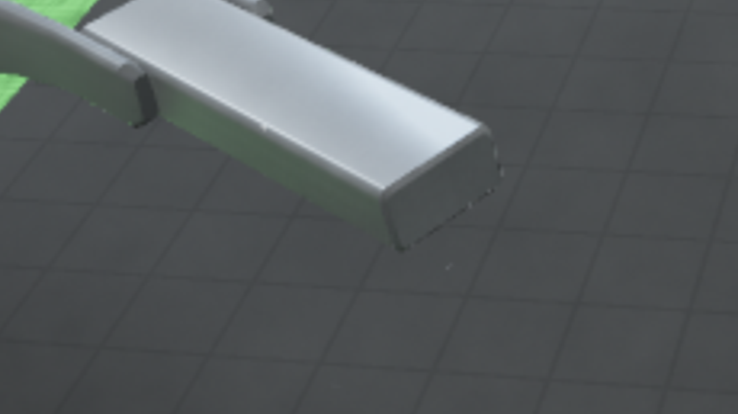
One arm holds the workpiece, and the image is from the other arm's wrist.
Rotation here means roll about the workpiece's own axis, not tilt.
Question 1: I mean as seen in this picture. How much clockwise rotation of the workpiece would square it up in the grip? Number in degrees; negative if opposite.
5
